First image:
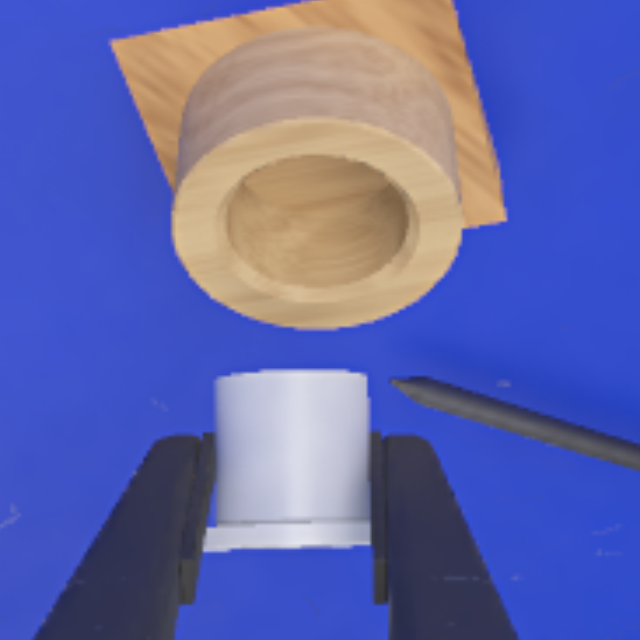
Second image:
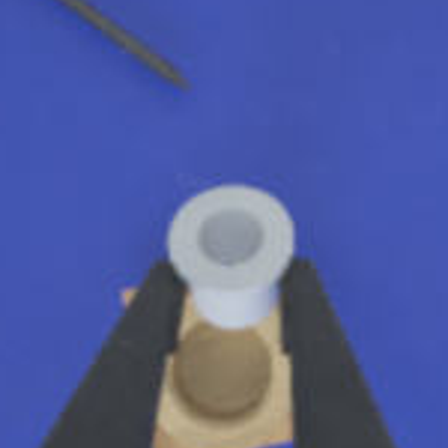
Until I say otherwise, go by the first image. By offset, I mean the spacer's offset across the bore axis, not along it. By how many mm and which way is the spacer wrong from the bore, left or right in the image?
3 mm left

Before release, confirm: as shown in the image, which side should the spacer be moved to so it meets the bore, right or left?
Right

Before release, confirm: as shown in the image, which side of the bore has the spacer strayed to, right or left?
Left

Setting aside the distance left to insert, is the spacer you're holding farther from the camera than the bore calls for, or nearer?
Farther

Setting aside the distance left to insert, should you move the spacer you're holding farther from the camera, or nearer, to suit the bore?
Nearer

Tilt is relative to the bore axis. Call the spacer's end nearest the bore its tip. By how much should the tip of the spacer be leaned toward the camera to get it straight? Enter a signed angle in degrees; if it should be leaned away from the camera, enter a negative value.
-34°
